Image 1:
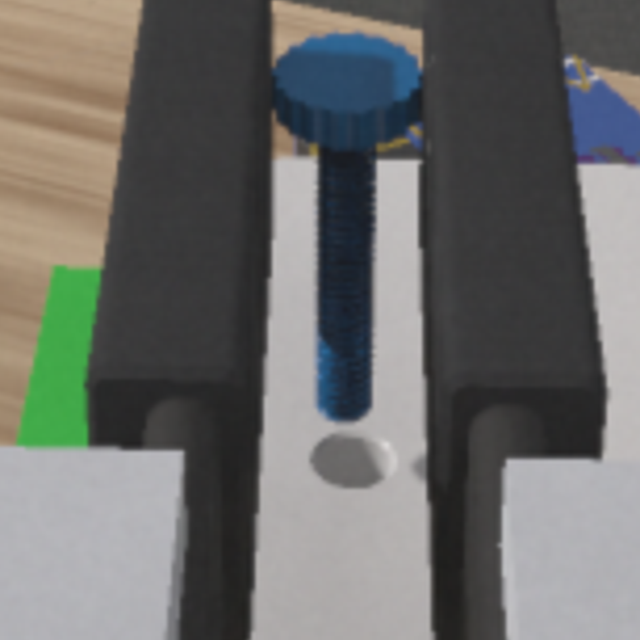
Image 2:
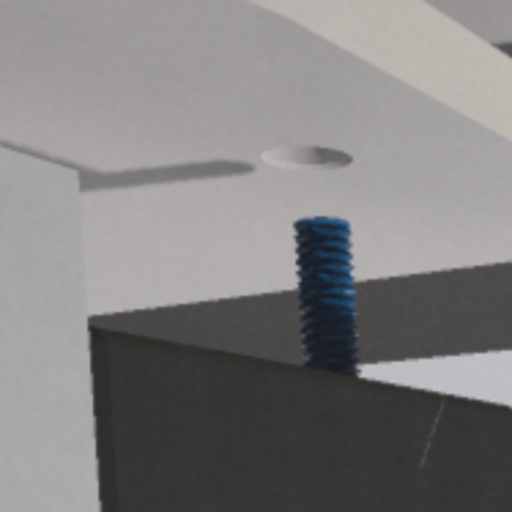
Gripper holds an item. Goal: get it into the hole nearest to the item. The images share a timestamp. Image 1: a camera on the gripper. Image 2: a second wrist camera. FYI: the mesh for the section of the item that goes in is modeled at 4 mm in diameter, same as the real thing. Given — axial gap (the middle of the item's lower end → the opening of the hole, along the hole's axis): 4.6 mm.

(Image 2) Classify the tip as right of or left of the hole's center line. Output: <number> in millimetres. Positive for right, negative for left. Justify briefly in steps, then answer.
Tip at (322, 223), hole at (307, 158)
Gap along the axis ≈ 4.6 mm
Pushed straight in, it lands at (317, 157)
Its miss has a component of 10.3 px right
Scale that way ≈ 15.09 px/mm
Offset = 10.3 / 15.09 = 0.7 mm
Final answer: 0.7
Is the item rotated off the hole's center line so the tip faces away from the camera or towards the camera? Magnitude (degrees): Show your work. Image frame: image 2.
Tip at (322, 223)
10 mm back along its center line: (331, 363)
If it were straight, that would be at (331, 363)
The difference has a component of 0.0 px towards the camera
At about 2.23 px/mm, that's 0.0 / 2.23 = 0.0 mm
Its back end leans asin(0.0 / 10) = 0° that way
Final answer: 0°
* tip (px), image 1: (344, 406)
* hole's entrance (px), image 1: (353, 459)
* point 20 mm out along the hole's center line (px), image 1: (356, 227)
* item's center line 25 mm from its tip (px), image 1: (347, 103)
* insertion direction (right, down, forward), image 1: [0.03, 0.85, 0.53]
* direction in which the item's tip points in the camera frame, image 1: [0.03, 0.85, 0.53]
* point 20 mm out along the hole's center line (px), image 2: (326, 440)
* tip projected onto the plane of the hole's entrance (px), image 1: (343, 457)
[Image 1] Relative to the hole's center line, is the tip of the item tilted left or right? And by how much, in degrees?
0°
